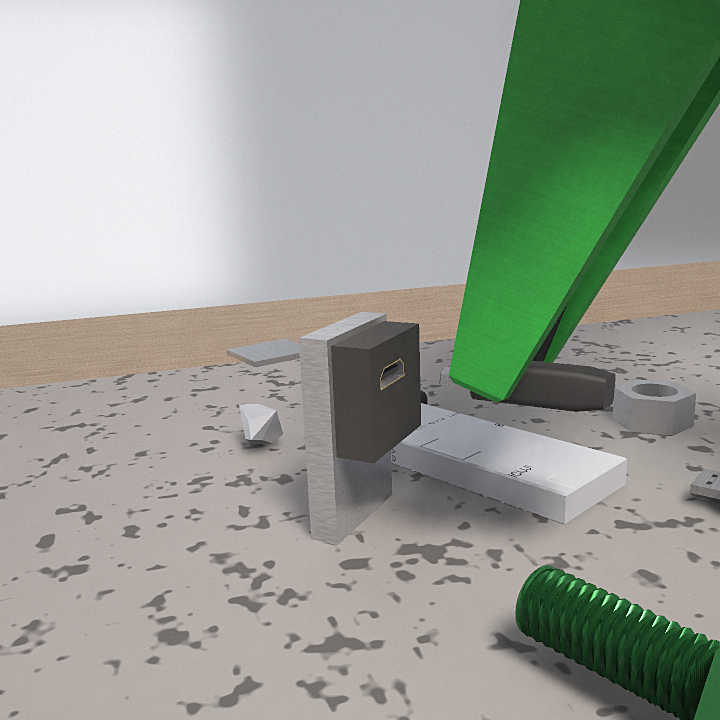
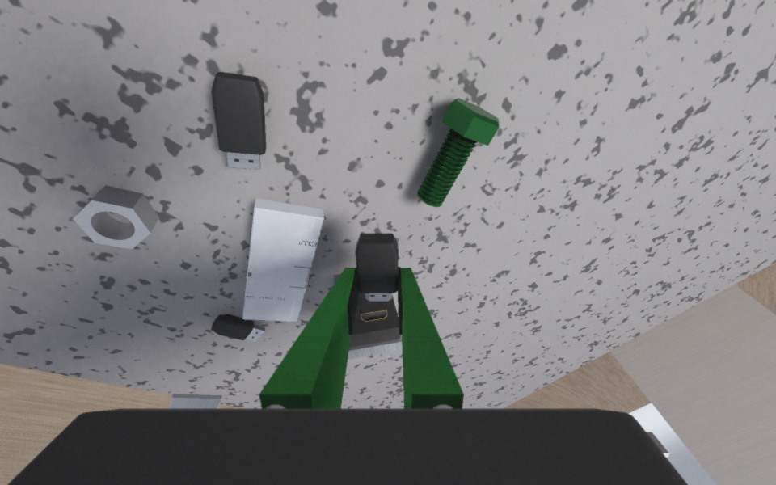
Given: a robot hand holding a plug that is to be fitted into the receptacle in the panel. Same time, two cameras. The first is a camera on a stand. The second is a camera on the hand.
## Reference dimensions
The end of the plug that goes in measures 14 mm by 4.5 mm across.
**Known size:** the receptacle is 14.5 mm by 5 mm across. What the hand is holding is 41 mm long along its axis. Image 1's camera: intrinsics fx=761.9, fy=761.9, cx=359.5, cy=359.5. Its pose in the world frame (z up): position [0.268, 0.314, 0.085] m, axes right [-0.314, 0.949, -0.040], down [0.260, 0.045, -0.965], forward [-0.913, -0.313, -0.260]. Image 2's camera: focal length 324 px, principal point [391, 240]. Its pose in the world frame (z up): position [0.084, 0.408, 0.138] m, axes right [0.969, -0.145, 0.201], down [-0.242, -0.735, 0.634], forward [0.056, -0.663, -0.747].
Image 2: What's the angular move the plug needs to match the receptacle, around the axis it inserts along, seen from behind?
11.6 degrees counterclockwise

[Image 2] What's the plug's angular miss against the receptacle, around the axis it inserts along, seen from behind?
11.6 degrees clockwise
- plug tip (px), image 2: [378, 298]
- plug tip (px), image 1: [449, 373]

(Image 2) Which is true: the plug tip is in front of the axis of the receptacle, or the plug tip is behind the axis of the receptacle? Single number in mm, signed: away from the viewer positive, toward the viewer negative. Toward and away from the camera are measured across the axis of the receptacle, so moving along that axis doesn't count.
-2

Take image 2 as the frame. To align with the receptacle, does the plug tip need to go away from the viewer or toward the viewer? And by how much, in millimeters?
away, 2 mm
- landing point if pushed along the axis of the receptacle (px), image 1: [388, 367]
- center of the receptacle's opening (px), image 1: [392, 373]
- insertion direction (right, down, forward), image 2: [-0.02, 0.76, 0.64]
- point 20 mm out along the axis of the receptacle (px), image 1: [461, 380]
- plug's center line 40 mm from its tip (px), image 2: [376, 239]
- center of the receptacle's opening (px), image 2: [374, 316]
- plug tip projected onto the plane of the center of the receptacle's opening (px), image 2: [379, 318]

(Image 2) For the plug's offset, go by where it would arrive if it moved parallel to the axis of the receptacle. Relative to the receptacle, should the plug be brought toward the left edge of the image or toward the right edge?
It should be brought toward the left edge.
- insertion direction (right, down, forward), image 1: [-0.88, -0.09, 0.46]
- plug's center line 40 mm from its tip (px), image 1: [607, 390]

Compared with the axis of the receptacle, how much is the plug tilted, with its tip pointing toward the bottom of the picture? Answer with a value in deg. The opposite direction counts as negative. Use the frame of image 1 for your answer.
-0.4
